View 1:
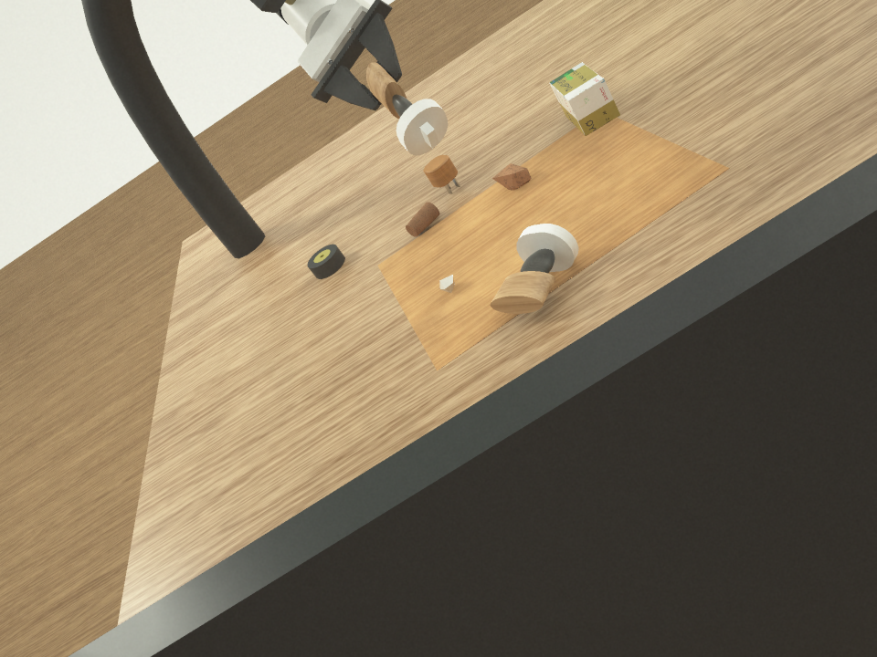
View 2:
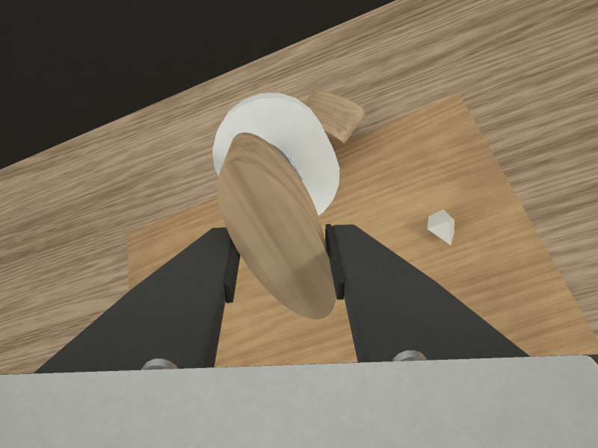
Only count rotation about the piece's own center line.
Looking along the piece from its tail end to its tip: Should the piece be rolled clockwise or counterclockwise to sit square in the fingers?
clockwise
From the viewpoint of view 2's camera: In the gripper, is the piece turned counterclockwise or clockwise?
counterclockwise
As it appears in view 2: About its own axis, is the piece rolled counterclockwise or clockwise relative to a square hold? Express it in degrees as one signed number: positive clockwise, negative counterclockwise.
-27
